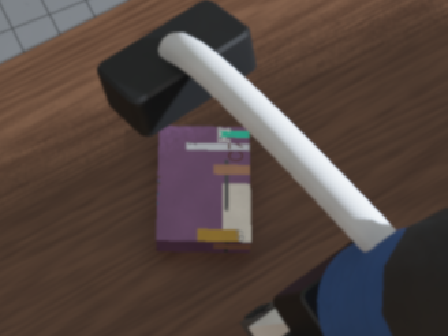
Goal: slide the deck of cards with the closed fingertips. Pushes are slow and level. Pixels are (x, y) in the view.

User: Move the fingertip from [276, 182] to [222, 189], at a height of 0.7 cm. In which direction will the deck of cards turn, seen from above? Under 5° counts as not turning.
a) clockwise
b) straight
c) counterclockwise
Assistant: b

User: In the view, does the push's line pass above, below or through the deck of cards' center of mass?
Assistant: Through it

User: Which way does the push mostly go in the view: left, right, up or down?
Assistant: left
